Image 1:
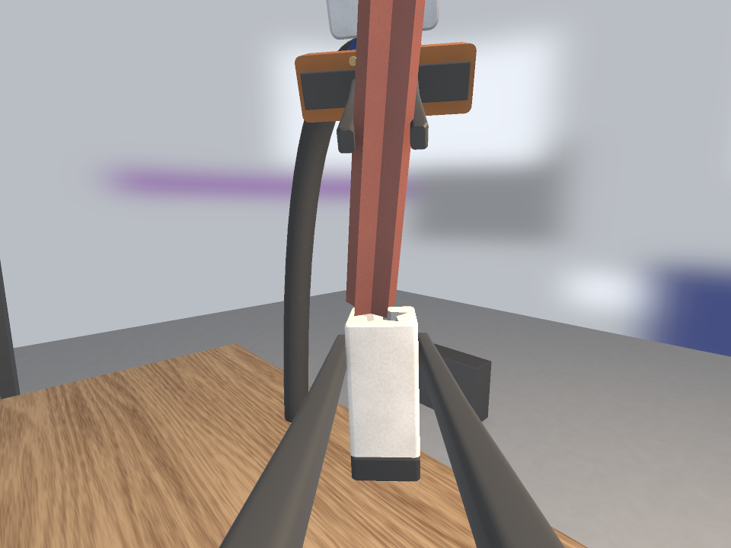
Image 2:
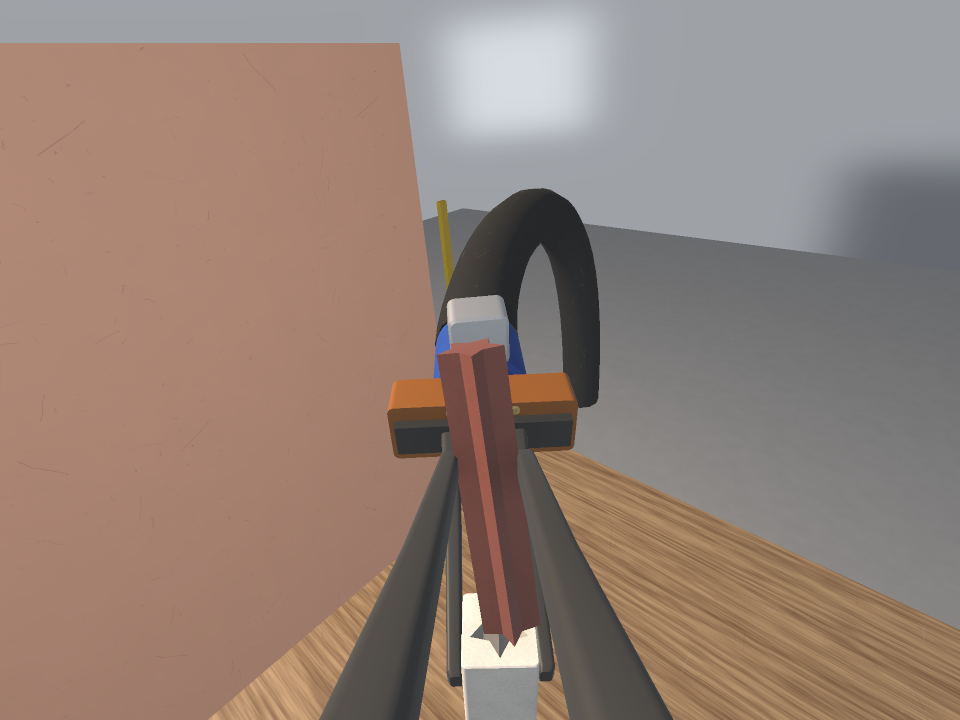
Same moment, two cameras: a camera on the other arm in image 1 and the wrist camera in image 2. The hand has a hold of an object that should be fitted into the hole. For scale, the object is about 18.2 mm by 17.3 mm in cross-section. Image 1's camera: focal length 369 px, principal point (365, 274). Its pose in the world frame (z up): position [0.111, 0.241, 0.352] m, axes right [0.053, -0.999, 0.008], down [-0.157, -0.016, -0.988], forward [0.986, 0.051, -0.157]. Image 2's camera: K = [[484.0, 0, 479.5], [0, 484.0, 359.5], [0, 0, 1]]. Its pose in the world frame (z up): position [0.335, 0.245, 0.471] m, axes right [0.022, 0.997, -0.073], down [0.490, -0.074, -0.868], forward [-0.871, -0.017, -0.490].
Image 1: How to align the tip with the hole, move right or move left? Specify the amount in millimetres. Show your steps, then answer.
Tip at (370, 306), hole at (381, 315)
Gap along the axis ≈ 3.2 mm
Pushed straight in, it lands at (370, 315)
Its miss has a component of 10.9 px left
Scale that way ≈ 2.77 px/mm
Offset = 10.9 / 2.77 = 3.9 mm
Final answer: right, 3.9 mm
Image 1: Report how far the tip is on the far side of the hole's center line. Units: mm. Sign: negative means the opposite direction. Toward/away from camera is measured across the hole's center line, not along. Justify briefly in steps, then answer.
Image 1: tip at (370, 306), hole at (381, 315)
Image 2: tip at (511, 622), hole at (498, 627)
Let g be the gap along the axis, d the offset away from image 1's camera, and s the offset to the right in image 1
s ≈ -3.9 mm
In image 1 it looks 3.2 mm out along the axis: 0.96 g + 0.27 d = 3.2
In image 2 it looks 1.4 mm out along the axis: 0.53 g - 0.85 d - 0.06 s = 1.4
Solving: g = 3.2 mm, d = 0.6 mm
Final answer: 0.6
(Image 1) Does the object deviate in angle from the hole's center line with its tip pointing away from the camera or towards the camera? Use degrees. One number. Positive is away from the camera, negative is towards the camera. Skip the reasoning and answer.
14
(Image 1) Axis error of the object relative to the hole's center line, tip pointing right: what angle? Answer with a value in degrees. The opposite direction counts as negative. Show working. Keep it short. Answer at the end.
Tip at (370, 306)
50 mm back along its center line: (380, 162)
If it were straight, that would be at (365, 163)
The difference has a component of 15.2 px right
At about 3.09 px/mm, that's 15.2 / 3.09 = 4.9 mm
Its back end leans asin(4.9 / 50) = 6° that way, so its tip points left
Final answer: -6
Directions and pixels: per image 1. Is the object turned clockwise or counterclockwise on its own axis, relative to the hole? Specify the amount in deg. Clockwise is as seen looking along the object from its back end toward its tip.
counterclockwise, 4 degrees
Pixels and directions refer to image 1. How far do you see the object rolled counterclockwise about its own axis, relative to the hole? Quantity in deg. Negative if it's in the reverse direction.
4
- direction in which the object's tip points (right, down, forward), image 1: [-0.06, 0.92, 0.38]
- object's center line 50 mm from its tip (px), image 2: (490, 485)
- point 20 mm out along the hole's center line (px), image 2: (498, 588)
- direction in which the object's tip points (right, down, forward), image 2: [0.14, 0.95, 0.27]
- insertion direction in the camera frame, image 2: [0.03, 0.87, 0.49]
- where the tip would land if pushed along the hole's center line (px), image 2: (511, 628)
